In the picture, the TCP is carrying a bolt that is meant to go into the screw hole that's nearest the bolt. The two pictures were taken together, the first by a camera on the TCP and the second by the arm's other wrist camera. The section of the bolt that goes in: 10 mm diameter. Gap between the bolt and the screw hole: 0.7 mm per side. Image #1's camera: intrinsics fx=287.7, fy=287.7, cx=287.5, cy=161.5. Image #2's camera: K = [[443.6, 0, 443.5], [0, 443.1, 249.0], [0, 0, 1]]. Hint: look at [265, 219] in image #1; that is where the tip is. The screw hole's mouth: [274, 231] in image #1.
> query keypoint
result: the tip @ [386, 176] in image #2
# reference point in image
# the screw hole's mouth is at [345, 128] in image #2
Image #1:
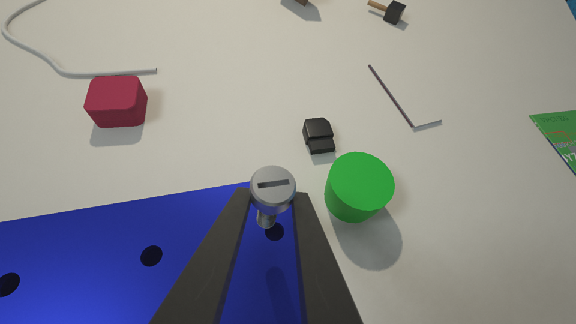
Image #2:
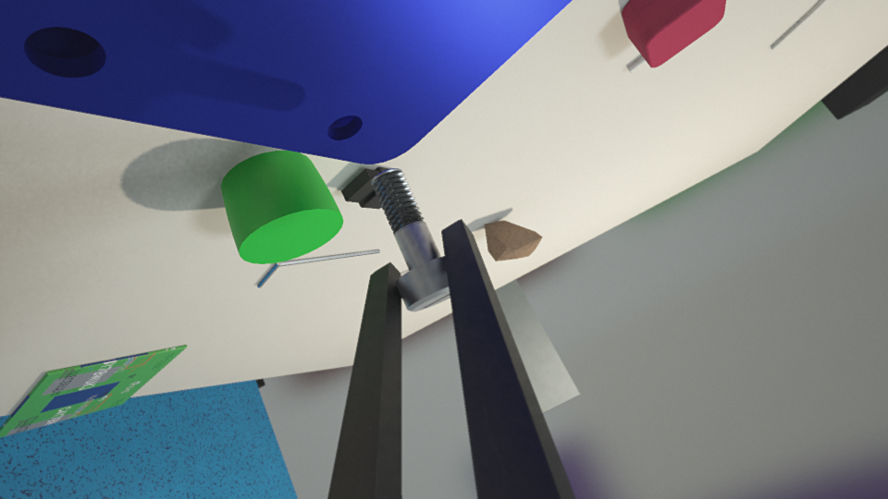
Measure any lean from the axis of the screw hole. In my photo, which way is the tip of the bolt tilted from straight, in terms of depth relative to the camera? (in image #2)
Toward the camera
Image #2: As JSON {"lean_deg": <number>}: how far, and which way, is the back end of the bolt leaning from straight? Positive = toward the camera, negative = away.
{"lean_deg": -3}
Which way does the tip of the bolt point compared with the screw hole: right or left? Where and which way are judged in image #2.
Right
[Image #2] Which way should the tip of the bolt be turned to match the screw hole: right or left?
Left
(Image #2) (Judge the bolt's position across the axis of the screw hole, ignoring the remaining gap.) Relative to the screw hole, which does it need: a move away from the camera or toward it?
away
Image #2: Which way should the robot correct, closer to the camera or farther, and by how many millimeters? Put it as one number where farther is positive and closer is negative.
+3 mm
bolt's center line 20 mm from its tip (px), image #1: [269, 203]
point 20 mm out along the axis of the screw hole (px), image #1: [276, 219]
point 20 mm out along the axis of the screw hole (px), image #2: [371, 181]
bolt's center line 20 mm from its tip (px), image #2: [414, 238]
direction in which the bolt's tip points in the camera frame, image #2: [-0.41, -0.89, 0.21]
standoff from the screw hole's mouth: 22 mm
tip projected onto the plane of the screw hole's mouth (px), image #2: [356, 116]
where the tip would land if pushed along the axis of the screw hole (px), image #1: [265, 232]
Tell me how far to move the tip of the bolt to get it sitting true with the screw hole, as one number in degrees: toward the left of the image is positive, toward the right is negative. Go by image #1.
-3°
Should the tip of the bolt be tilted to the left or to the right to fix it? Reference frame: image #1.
The tip should be tilted to the right.
